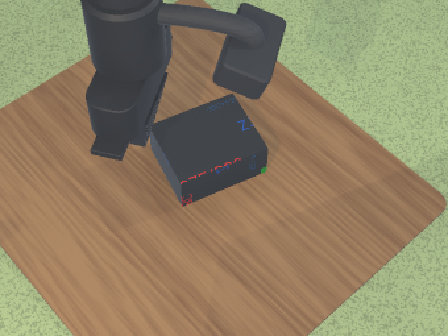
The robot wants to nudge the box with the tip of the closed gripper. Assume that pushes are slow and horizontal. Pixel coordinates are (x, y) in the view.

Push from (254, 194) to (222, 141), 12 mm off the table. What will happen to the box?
It slides, and turns counterclockwise by about 40° (seen from above).
